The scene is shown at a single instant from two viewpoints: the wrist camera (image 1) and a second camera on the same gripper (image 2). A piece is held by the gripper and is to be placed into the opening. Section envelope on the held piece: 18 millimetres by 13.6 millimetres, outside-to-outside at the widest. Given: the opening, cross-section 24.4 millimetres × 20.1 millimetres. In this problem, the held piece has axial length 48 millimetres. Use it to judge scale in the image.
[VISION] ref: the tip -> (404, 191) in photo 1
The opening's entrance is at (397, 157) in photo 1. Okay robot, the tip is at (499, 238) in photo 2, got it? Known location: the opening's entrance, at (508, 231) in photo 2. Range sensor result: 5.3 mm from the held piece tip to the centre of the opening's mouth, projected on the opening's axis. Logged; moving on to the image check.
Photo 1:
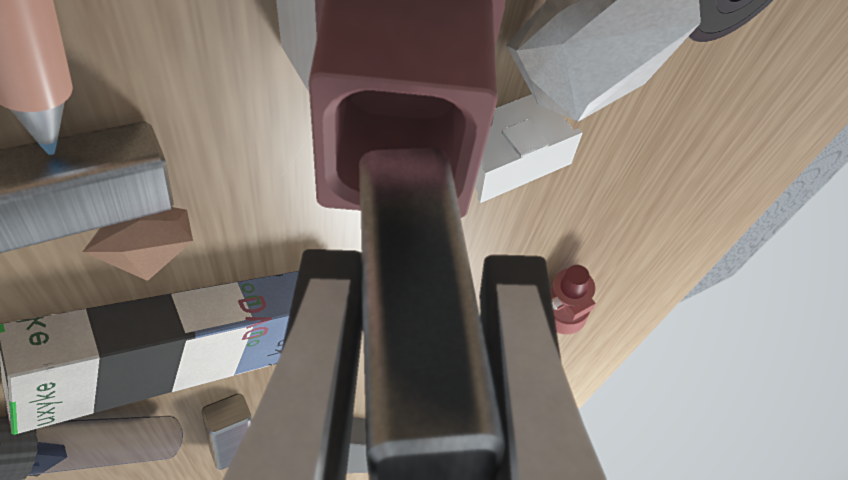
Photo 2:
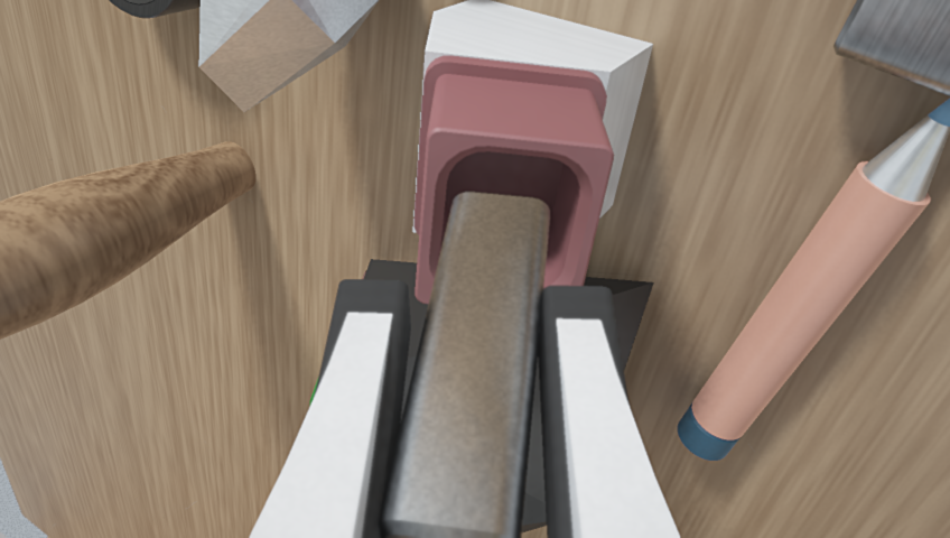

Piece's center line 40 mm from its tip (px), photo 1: (428, 418)
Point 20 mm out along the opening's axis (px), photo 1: (389, 263)
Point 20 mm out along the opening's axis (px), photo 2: (511, 312)
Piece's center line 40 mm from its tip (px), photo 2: (459, 496)
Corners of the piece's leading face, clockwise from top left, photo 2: (459, 191), (544, 199), (536, 279), (460, 271)
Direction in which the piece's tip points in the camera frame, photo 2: [0.13, -0.72, 0.68]
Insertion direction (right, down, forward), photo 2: [0.01, -0.57, 0.82]
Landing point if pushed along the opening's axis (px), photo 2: (499, 219)
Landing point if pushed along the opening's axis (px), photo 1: (406, 166)
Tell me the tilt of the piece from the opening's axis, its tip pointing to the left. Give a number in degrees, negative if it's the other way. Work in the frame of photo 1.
6
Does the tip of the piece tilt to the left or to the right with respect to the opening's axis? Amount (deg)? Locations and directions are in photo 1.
Left, 6°
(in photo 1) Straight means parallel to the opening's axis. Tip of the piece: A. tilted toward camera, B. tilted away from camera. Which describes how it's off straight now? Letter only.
B
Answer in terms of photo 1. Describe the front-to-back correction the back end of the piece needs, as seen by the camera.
Leaning away from the camera
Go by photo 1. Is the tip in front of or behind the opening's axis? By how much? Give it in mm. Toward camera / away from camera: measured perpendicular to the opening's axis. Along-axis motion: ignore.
Behind, 2.1 mm
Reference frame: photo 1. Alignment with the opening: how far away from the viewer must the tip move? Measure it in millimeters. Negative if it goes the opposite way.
-2.1
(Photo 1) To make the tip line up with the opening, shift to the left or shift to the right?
Left
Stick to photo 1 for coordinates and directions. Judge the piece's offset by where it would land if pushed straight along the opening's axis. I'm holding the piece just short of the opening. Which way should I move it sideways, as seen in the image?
Left.
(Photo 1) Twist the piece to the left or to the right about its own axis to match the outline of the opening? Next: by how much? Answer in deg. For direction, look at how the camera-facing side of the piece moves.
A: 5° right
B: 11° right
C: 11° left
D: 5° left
A
